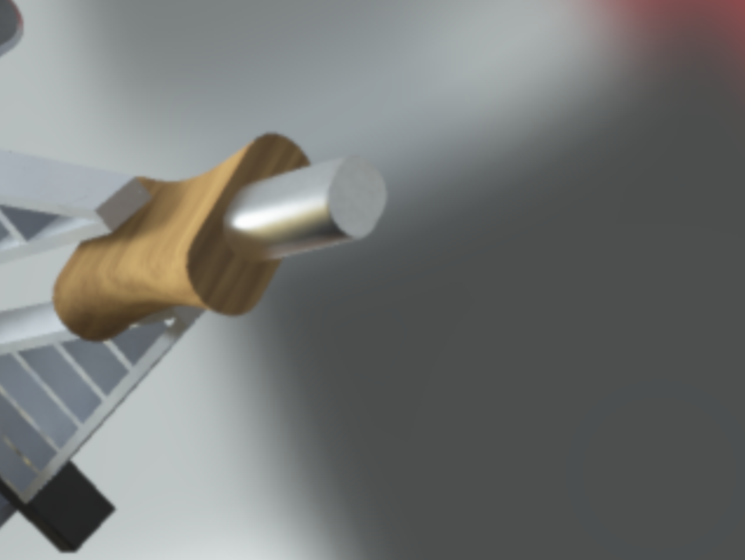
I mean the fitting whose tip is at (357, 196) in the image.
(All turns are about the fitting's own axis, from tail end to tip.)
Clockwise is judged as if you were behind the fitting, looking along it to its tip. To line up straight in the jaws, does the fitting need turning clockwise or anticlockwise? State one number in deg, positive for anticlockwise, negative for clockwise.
13.7
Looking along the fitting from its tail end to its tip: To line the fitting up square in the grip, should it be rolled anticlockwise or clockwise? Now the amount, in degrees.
Anticlockwise, 13.7 degrees
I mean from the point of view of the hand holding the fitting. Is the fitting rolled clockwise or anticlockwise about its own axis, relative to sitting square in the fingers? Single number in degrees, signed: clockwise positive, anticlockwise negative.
13.7
